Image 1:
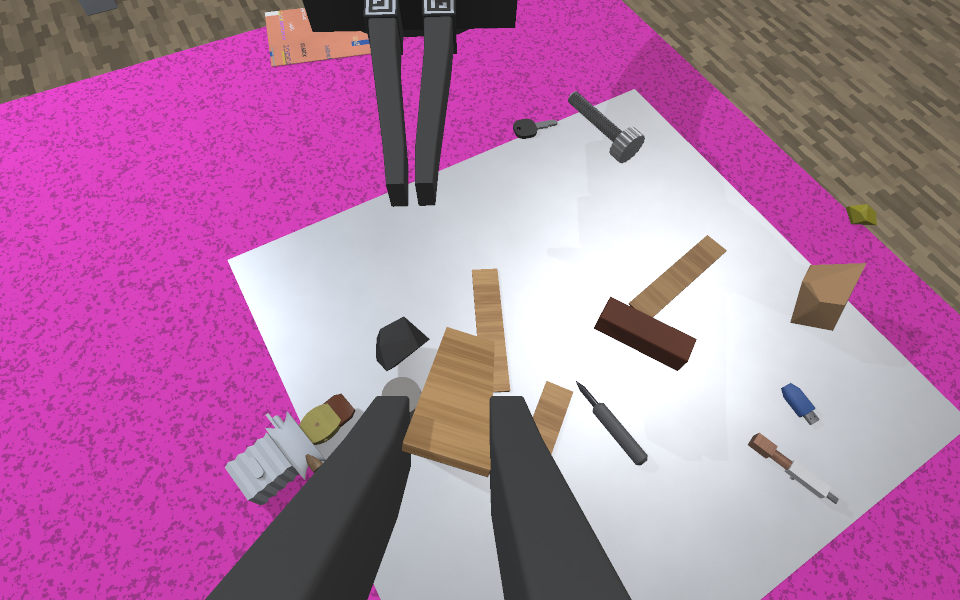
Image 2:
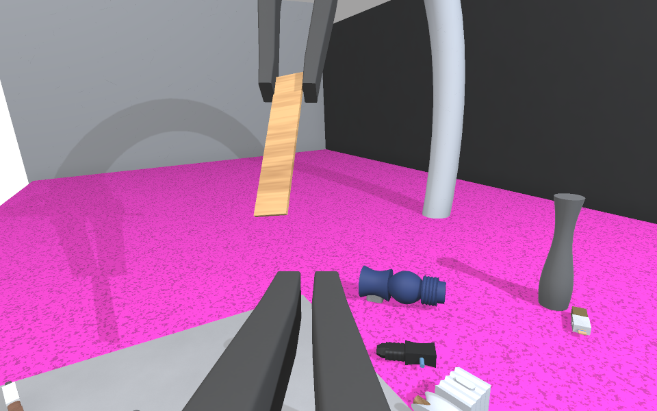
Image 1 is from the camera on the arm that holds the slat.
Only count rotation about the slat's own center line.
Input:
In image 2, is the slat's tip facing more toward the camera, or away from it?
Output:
Toward
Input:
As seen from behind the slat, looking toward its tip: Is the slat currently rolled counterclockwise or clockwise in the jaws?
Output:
Clockwise
